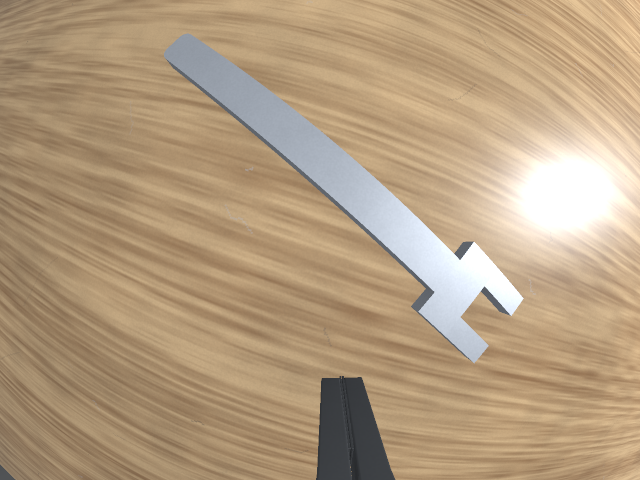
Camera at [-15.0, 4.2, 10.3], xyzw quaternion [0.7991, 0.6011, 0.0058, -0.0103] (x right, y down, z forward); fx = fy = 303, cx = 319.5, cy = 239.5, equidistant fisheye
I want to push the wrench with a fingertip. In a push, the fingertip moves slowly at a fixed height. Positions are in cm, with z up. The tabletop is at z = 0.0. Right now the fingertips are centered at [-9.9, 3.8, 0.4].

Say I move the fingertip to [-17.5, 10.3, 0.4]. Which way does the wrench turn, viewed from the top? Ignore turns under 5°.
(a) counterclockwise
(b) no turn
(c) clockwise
a
